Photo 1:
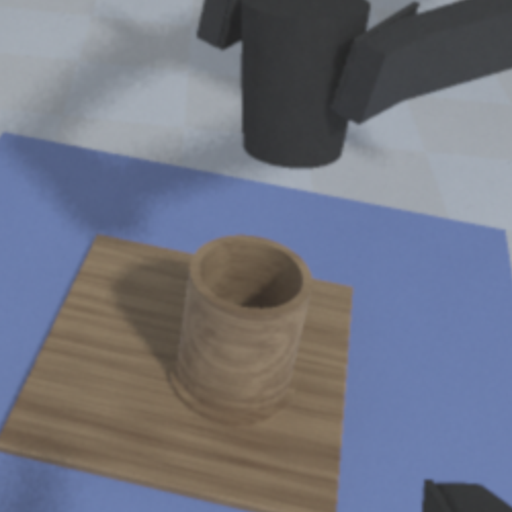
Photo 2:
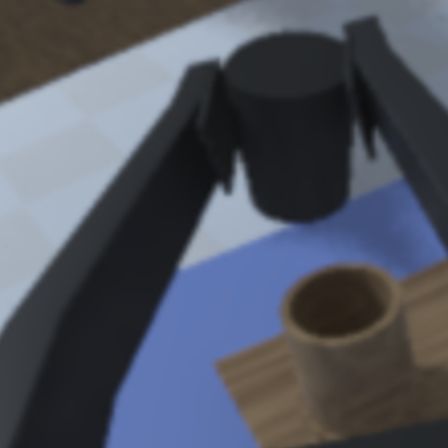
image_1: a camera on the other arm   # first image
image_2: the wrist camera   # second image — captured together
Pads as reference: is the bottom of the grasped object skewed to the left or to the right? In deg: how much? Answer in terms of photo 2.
left, 14°

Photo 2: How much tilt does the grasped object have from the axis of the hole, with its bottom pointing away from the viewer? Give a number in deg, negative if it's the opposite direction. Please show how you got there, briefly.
Bottom at (299,192)
30 mm back along its center line: (290,78)
If it were straight, that would be at (272,75)
The difference has a component of 5.4 px toward the viewer
At about 2.16 px/mm, that's 5.4 / 2.16 = 2.5 mm
Its rear end leans asin(2.5 / 30) = 5° that way, so its bottom points away from the viewer
Answer: +5

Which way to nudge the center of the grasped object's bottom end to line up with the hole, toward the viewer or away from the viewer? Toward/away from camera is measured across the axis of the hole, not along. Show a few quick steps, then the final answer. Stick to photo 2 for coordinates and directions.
Photo 2: bottom at (299,192), hole at (340,301)
Photo 1: bottom at (292,147), hole at (251,272)
Let g be the gap along the axis, d the offset away from photo 2's camera, and s the offset to the right in photo 2
s ≈ -3.3 mm
In photo 2 it looks 26.0 mm out along the axis: 0.75 g + 0.66 d + 0.01 s = 26.0
In photo 1 it looks 29.7 mm out along the axis: 0.77 g - 0.6 d + 0.2 s = 29.7
Solving: g = 37.2 mm, d = -2.8 mm
Answer: away

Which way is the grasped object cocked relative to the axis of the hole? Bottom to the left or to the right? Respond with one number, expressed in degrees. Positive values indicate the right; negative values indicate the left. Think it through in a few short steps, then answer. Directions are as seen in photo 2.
Bottom at (299,192)
30 mm back along its center line: (290,78)
If it were straight, that would be at (272,75)
The difference has a component of 17.0 px to the right
At about 4.82 px/mm, that's 17.0 / 4.82 = 3.5 mm
Its rear end leans asin(3.5 / 30) = 7° that way, so its bottom points to the left
Answer: -7
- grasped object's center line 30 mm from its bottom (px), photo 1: (304,18)
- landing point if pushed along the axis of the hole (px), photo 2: (328,312)
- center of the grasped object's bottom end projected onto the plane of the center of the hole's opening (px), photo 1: (267,271)
